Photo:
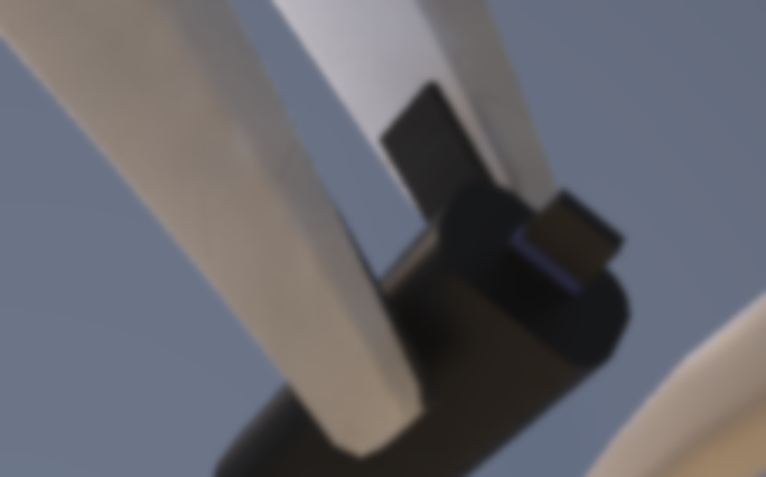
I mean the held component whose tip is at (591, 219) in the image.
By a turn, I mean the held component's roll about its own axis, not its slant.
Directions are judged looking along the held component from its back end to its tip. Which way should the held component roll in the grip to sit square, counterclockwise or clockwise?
counterclockwise

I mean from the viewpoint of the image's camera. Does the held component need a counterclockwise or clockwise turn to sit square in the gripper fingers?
clockwise

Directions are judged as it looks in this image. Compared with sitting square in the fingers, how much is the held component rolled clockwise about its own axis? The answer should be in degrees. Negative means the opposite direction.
-30
